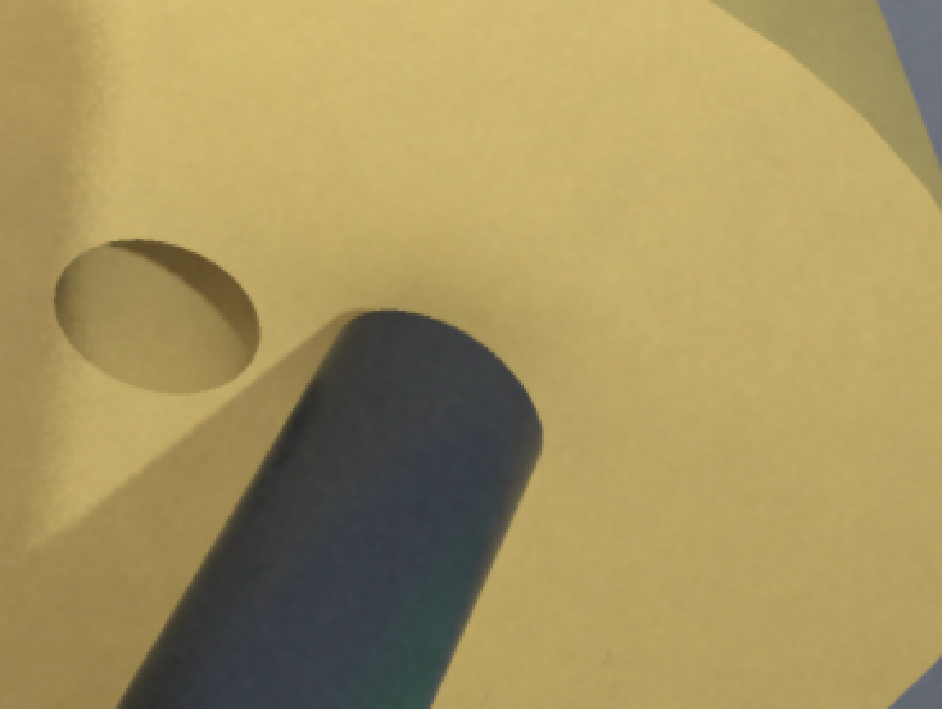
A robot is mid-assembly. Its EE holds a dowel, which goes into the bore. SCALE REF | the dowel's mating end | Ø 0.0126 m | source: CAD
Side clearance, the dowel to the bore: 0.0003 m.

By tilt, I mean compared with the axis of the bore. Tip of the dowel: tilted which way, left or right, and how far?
20° to the right
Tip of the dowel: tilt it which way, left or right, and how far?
20° to the left
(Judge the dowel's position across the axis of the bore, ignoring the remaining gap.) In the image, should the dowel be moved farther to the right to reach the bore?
No
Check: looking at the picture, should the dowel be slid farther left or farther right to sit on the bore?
Farther left
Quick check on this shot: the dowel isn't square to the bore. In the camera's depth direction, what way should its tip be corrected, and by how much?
Away from the camera, 2°
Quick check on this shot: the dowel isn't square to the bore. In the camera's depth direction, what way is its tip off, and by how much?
Toward the camera, 2°
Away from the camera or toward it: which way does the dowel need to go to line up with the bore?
away
